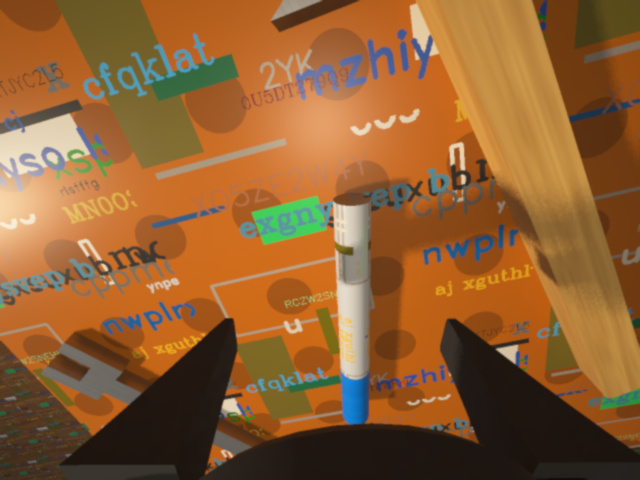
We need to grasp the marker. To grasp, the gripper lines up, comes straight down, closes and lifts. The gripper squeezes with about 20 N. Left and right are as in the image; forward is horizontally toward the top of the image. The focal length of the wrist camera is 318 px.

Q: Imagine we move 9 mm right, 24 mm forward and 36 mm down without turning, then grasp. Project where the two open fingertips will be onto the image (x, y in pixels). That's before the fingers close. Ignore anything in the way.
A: (267, 234) and (443, 234)

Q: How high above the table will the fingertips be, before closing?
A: 7 mm

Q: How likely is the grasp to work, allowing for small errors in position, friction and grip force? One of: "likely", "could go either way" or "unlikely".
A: likely

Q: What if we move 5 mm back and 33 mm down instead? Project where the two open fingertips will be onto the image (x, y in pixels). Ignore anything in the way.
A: (252, 291) and (417, 292)

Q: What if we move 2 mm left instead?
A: (231, 332) and (437, 332)

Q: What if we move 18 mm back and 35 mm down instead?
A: (255, 310) and (412, 310)

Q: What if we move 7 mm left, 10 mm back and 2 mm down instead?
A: (222, 348) and (419, 348)
